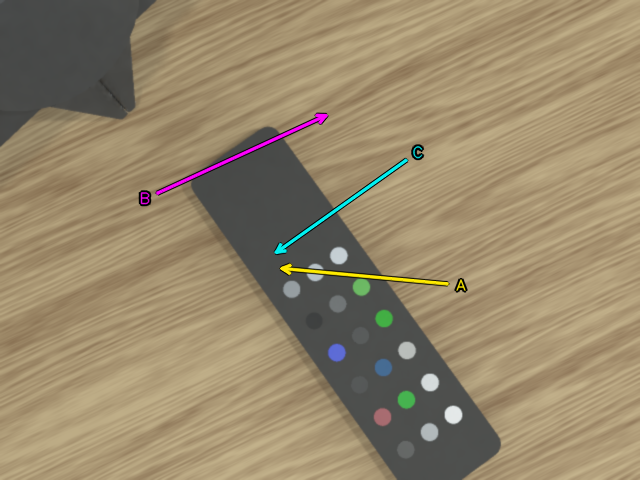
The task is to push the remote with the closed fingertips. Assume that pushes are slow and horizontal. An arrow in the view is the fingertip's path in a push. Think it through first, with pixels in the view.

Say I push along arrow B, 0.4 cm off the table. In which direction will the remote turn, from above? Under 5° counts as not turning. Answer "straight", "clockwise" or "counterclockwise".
Center of mass: [343, 312]
Path: [157, 193] to [325, 115]
Looking along the push, its line passes 8.1 cm left of the center of mass.
Pushing on the left turns it clockwise.
Answer: clockwise
